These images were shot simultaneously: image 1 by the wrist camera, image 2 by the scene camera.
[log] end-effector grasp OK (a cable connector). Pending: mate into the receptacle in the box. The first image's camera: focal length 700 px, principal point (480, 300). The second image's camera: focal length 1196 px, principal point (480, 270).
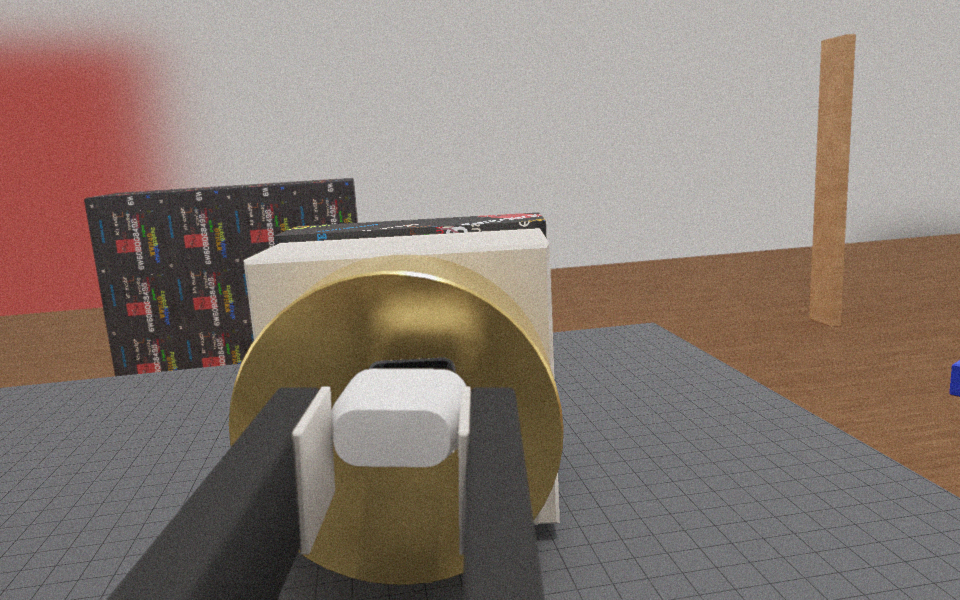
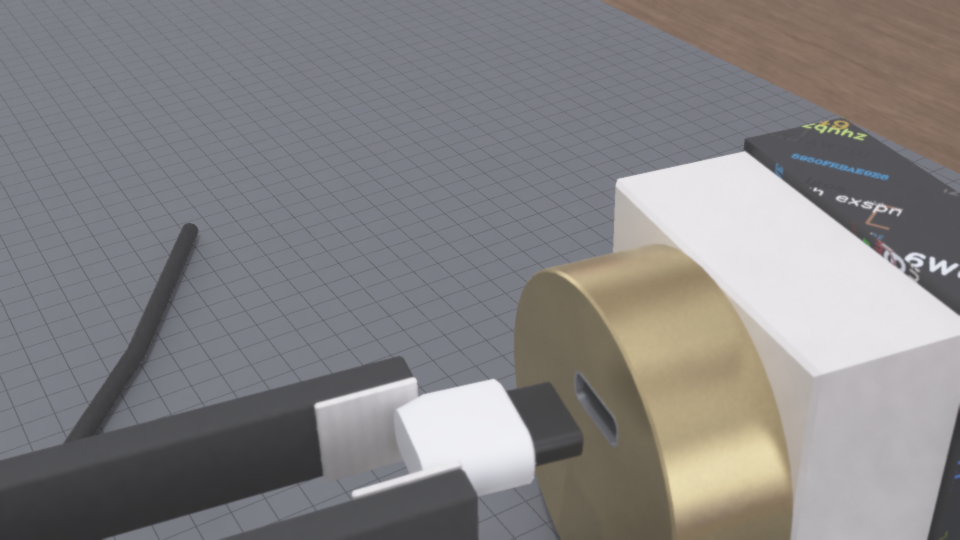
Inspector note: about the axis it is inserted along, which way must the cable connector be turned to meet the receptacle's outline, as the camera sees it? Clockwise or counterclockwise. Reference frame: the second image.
counterclockwise

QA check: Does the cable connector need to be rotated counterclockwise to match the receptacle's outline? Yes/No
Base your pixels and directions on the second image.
Yes

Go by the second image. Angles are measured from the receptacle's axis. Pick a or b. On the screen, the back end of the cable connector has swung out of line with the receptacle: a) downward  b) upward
b

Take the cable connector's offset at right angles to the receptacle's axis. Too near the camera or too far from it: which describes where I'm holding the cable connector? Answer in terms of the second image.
Too near the camera.

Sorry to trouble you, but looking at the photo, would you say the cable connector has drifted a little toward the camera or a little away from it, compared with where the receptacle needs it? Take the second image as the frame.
toward

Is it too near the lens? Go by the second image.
Yes
